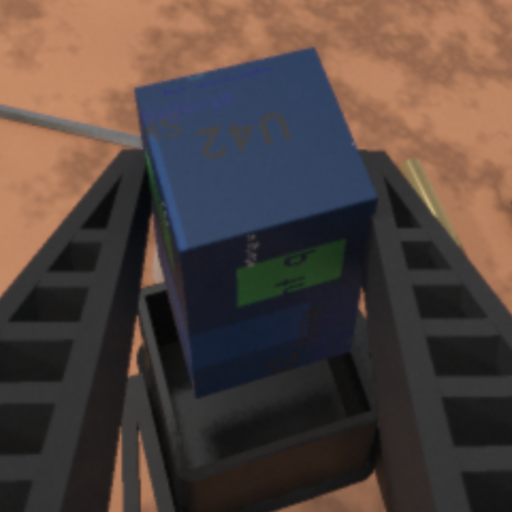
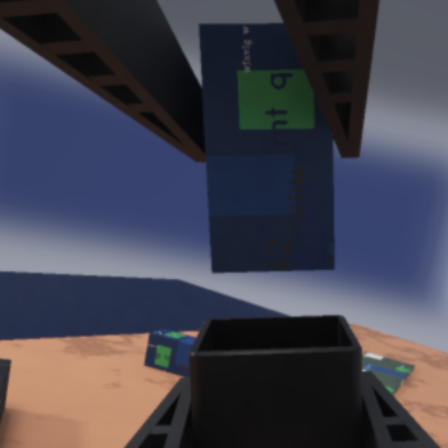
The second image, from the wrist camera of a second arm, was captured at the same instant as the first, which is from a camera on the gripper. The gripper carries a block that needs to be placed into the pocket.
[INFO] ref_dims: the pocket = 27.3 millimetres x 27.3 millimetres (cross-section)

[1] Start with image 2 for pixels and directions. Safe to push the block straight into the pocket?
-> Yes. It's lined up and straight, so push it straight in.

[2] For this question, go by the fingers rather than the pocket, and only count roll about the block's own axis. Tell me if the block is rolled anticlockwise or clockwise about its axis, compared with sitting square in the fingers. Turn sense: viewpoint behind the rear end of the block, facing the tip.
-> Anticlockwise
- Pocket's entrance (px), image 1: (254, 351)
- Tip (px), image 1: (252, 303)
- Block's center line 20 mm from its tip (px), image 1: (252, 233)
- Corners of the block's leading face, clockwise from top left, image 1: (158, 257), (301, 218), (350, 351), (195, 399)
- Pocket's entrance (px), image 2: (275, 331)
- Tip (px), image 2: (273, 264)
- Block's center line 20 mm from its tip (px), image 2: (269, 157)
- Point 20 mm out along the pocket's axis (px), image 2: (272, 228)
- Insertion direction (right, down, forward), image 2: [0.02, 0.98, 0.20]
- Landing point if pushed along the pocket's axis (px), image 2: (275, 329)
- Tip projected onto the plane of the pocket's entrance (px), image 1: (251, 341)
